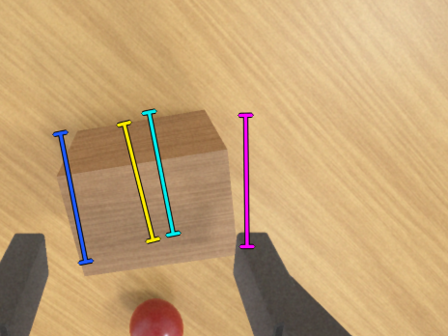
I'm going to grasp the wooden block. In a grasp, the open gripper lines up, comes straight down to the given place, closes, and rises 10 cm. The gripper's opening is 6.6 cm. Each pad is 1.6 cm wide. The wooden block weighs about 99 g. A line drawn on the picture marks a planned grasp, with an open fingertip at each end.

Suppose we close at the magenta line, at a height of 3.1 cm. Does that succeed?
No
